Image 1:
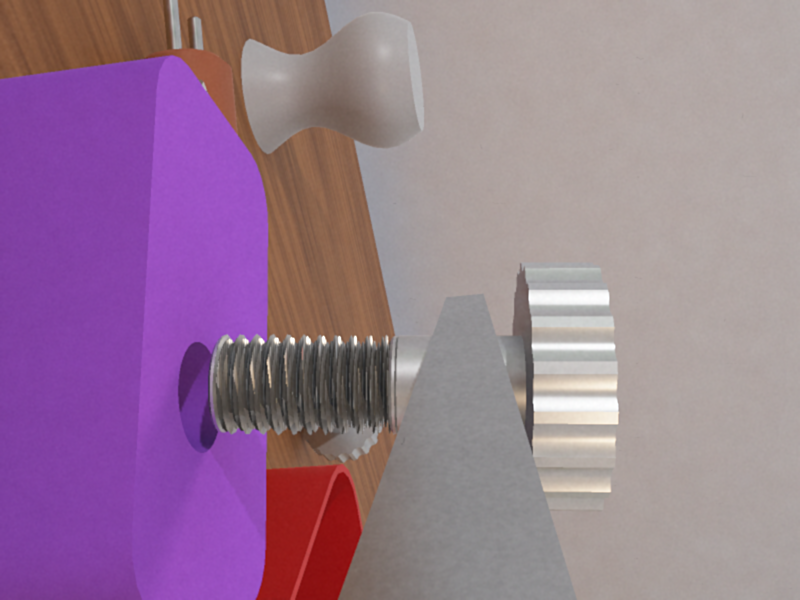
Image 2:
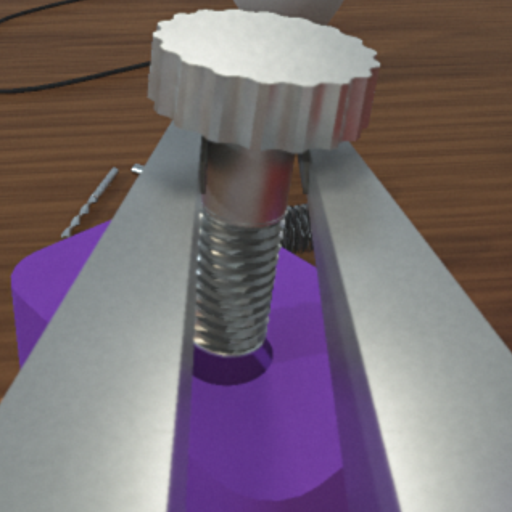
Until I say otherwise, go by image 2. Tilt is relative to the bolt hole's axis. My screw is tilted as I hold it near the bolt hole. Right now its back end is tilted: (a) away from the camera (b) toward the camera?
a

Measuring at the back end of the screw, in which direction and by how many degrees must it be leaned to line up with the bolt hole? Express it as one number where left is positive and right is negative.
+7.1°

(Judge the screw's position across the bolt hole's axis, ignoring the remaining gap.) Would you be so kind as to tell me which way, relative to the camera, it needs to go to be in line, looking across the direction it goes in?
Toward the camera
